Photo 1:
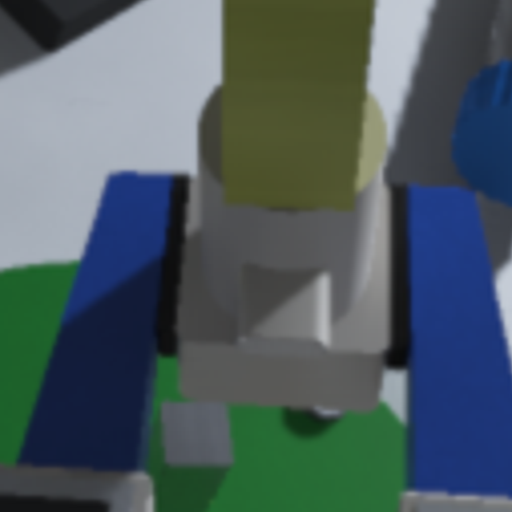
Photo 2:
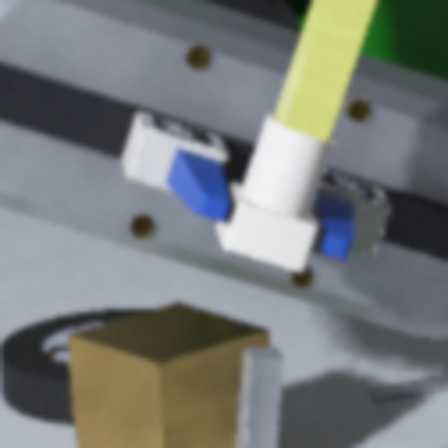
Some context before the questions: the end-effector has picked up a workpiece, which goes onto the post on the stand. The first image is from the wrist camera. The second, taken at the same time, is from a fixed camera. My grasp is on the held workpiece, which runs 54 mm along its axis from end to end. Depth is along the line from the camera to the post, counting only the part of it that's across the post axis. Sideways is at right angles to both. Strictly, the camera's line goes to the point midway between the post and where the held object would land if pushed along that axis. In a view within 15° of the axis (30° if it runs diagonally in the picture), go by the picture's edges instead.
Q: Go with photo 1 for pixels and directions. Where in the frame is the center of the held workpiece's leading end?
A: (282, 321)
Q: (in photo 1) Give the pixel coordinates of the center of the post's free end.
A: (196, 433)
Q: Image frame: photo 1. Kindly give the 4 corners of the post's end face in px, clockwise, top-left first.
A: (160, 401), (226, 402), (233, 466), (165, 464)
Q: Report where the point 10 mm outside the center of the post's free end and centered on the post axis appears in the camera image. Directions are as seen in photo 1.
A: (221, 381)
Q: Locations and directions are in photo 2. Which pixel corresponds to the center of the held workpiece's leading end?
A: (259, 250)
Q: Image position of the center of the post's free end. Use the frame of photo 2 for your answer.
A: (264, 352)
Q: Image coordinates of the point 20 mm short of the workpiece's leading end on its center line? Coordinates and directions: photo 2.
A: (293, 151)
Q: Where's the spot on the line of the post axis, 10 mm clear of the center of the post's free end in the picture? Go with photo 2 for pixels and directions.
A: (269, 302)
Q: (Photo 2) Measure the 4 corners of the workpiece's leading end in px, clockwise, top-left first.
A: (215, 227), (294, 252), (303, 273), (222, 248)
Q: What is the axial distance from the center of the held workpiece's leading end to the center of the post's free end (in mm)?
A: 20.2 mm
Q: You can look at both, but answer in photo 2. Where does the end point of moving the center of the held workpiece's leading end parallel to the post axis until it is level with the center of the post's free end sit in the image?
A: (250, 352)
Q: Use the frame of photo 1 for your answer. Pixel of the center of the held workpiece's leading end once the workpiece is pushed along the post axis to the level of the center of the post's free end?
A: (226, 432)
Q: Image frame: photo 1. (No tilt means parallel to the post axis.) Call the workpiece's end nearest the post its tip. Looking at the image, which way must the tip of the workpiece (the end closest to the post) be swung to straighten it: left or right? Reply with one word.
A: left
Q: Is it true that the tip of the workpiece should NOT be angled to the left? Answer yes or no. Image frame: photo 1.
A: no
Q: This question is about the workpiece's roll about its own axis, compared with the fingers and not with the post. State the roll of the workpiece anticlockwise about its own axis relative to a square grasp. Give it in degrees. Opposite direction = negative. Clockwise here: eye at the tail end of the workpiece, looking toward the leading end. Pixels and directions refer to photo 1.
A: 0
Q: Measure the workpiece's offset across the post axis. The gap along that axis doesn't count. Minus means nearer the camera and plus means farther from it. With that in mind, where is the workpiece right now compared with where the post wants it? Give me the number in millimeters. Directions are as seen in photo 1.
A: +1.5 mm
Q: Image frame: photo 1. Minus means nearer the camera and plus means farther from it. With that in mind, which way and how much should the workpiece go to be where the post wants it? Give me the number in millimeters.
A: -1.5 mm
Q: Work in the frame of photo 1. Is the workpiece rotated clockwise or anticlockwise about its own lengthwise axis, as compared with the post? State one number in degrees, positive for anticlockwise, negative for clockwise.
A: -10
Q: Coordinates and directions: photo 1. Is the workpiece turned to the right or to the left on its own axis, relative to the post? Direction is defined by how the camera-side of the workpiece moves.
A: left
